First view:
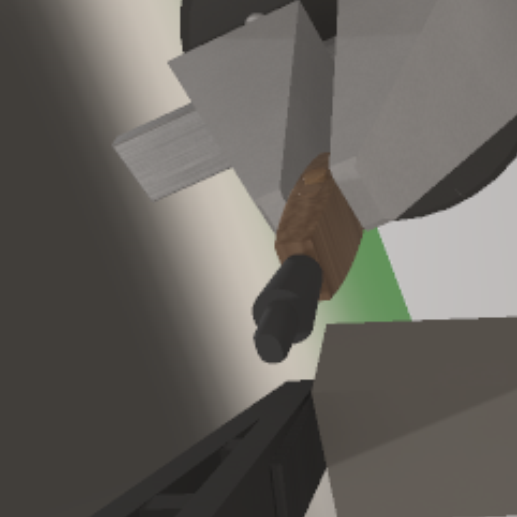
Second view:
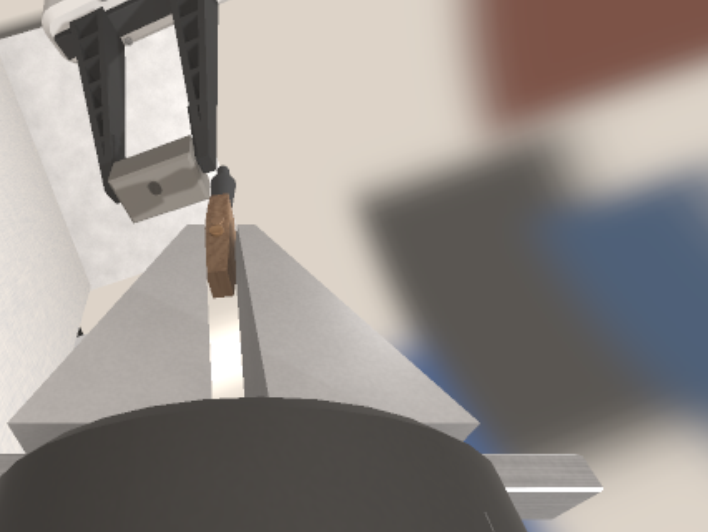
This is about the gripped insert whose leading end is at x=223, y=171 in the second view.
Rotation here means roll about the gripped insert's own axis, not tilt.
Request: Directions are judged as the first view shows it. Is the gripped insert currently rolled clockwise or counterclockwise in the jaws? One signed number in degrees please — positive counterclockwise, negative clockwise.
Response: -13

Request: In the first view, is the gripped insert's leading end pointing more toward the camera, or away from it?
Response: Toward

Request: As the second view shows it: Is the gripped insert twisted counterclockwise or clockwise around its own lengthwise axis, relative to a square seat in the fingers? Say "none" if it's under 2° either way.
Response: Counterclockwise

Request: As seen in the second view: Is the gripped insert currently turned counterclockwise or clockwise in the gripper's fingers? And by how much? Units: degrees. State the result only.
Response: Counterclockwise, 13°

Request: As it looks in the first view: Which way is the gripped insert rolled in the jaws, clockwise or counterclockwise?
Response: Clockwise
